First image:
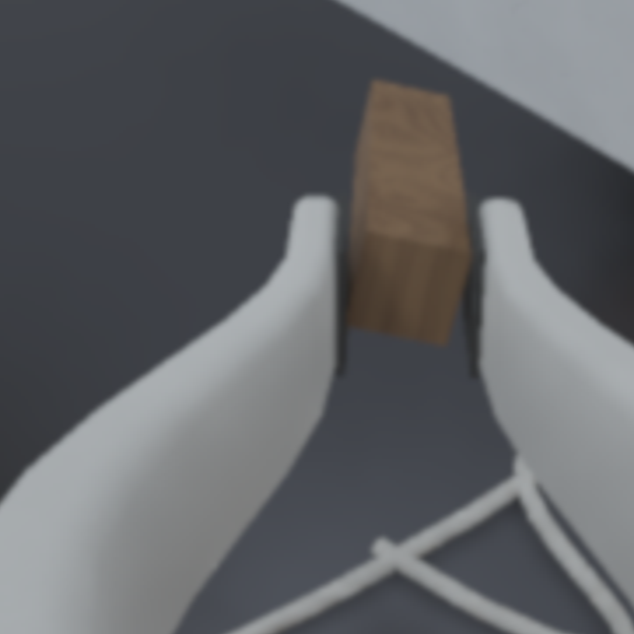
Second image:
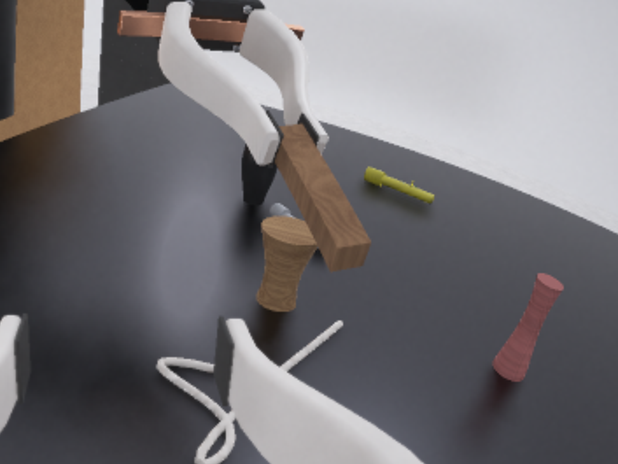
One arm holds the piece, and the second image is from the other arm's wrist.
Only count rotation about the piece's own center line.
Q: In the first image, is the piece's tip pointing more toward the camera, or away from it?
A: away
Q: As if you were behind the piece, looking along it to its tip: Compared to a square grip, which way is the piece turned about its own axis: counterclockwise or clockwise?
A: clockwise
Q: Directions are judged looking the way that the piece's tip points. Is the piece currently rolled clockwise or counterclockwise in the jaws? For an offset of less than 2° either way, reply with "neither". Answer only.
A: clockwise
